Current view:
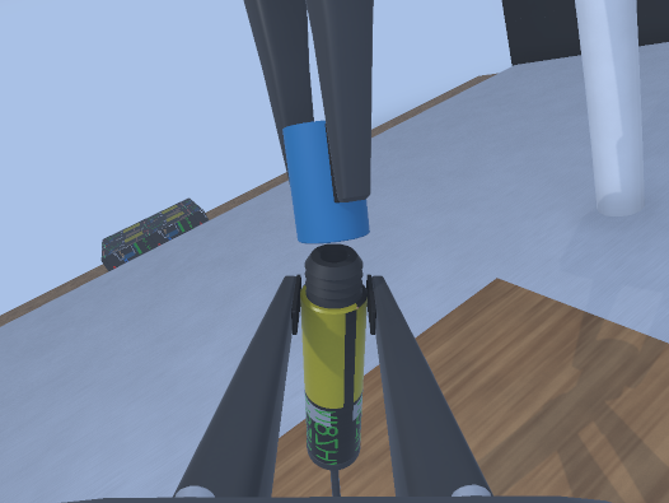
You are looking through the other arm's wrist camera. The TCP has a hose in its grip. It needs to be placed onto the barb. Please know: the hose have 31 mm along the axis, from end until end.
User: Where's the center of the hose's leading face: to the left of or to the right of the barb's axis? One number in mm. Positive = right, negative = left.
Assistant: 0.0
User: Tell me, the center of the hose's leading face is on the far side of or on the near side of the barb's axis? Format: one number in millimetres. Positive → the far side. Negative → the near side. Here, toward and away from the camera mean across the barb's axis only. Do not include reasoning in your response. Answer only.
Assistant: 0.0
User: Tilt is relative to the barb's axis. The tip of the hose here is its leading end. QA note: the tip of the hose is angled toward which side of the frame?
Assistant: Right
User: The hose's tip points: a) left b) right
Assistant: b
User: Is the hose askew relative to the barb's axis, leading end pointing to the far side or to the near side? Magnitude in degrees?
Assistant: near side, 19.3°
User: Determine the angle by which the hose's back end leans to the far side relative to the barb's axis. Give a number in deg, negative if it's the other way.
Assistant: 19.3
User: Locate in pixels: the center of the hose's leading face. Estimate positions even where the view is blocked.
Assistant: [333, 236]
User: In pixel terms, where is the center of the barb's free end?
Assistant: [333, 254]
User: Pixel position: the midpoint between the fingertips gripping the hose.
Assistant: [328, 200]
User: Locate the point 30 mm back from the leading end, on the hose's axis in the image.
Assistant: [320, 129]
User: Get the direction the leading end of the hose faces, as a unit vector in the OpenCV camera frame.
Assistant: [0.12, 0.98, 0.18]
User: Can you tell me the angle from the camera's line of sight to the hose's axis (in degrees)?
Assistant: 81.2°
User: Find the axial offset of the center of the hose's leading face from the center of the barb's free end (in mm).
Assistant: 6.1 mm
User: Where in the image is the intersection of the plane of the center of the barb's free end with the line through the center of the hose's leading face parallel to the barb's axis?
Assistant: [333, 254]
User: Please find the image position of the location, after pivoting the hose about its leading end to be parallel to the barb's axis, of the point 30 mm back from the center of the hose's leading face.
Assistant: [334, 131]
